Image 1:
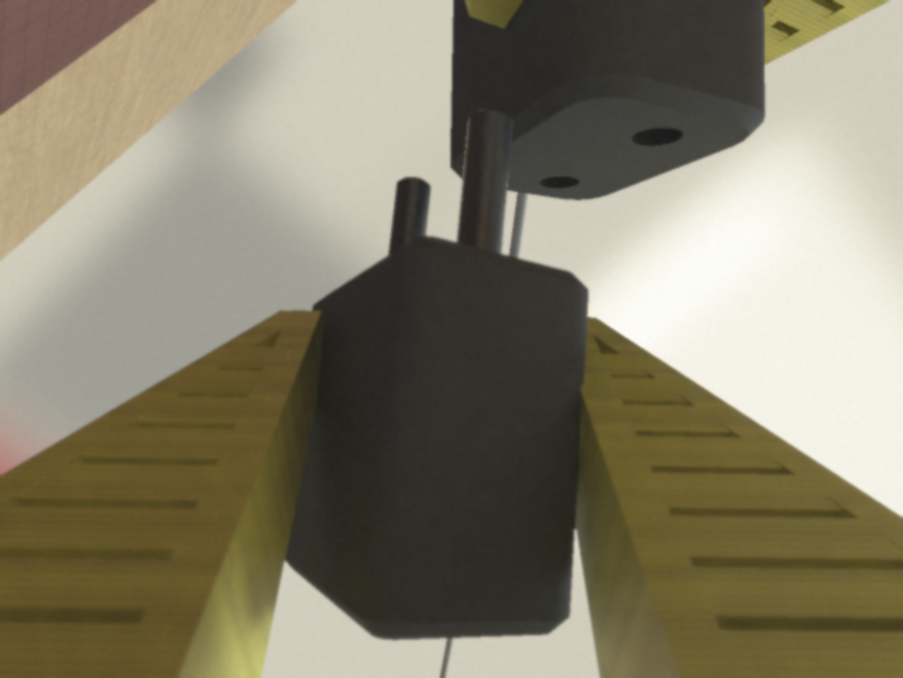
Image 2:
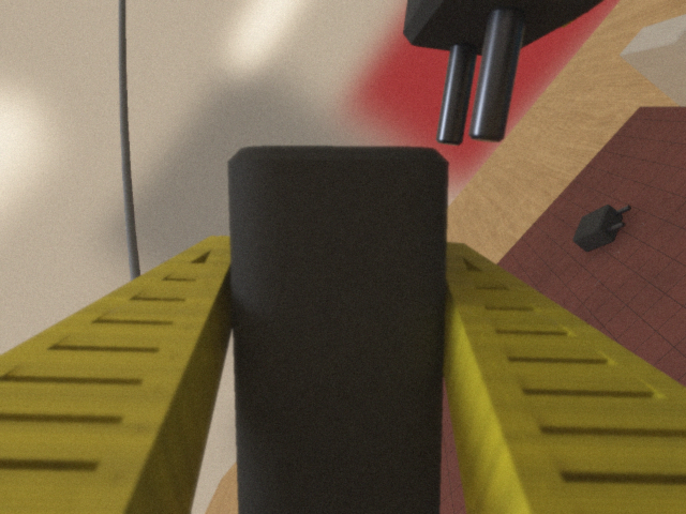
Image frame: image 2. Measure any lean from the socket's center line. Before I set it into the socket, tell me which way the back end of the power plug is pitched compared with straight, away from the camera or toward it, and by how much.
Toward the camera by 3.4°
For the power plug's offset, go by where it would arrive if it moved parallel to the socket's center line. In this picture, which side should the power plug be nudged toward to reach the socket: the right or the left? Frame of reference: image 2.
It should be nudged toward the left.
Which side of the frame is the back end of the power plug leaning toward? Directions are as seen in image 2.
Right
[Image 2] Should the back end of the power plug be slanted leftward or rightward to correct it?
It should be slanted leftward.
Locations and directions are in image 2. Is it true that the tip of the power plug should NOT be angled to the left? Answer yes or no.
yes
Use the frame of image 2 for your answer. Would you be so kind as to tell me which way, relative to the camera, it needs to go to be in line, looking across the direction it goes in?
Toward the camera
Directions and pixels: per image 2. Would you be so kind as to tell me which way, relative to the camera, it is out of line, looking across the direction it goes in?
Away from the camera
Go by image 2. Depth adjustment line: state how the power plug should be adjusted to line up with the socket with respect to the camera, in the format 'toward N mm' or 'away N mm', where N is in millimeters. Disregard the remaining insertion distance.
toward 4.0 mm
